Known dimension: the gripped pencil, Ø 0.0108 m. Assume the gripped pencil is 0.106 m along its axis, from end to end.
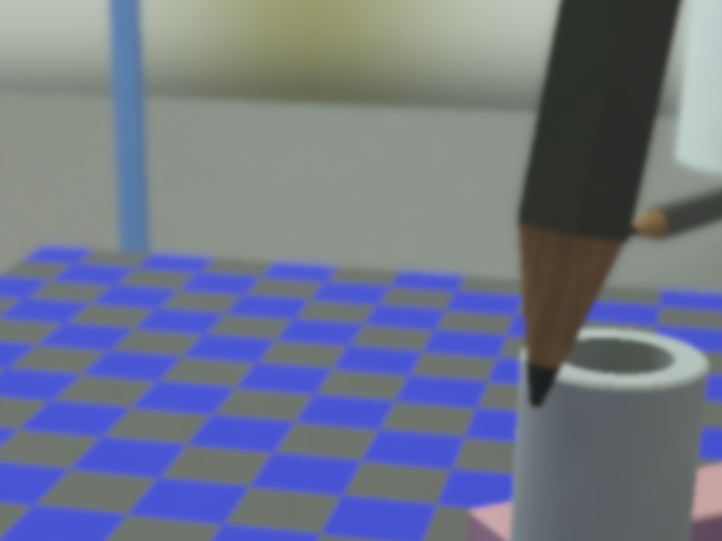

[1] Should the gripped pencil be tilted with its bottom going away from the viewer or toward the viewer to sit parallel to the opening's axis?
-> Away

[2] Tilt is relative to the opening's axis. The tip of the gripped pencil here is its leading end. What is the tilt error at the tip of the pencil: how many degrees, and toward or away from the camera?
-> 6° toward the camera

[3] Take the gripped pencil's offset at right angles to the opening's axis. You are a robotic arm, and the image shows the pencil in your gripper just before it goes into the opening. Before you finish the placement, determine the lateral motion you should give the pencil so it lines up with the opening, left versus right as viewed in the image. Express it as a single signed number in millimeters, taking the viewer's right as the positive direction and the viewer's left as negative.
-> +6.8 mm

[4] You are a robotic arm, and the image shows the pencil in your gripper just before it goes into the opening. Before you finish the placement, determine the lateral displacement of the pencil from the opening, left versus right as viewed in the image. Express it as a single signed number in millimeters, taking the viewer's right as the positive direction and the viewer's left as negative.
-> -6.8 mm

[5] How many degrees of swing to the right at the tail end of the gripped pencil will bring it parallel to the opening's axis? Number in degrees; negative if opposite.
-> -8

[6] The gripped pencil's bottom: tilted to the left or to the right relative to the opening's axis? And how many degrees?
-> 8° left

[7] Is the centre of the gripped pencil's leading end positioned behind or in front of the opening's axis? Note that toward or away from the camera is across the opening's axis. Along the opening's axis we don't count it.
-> In front

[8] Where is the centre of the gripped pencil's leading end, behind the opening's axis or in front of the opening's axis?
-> In front
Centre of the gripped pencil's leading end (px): [535, 405]
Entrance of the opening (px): [614, 355]
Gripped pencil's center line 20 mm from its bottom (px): [583, 174]
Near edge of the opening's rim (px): [614, 374]
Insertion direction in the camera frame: [-0.02, 0.91, 0.41]
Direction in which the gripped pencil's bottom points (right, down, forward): [-0.16, 0.93, 0.33]
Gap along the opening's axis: 0.2 mm
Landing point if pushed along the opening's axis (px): [535, 408]
